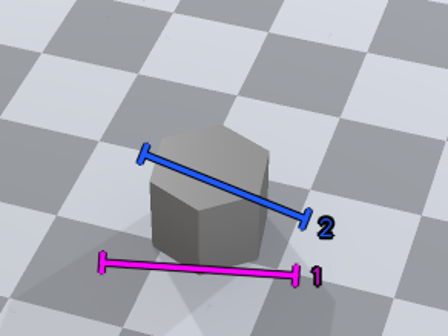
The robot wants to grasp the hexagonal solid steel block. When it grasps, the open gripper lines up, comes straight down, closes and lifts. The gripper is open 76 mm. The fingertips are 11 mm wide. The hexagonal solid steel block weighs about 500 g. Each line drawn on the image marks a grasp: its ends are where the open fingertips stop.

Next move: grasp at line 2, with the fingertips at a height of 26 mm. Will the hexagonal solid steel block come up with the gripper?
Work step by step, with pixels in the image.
Open fingertips: (143, 154) and (305, 219)
Way in: clear.
The fingers overlap it by 12 mm from their tips.
Width at the pads: 48 mm
Once gripped, the pads press on it about 10° from head-on.
Weight: about 500 g
Center of mass: (210, 199), 4 mm horizontally from the middle of where it's gripped
The pads can hold that.
Answer: Yes.
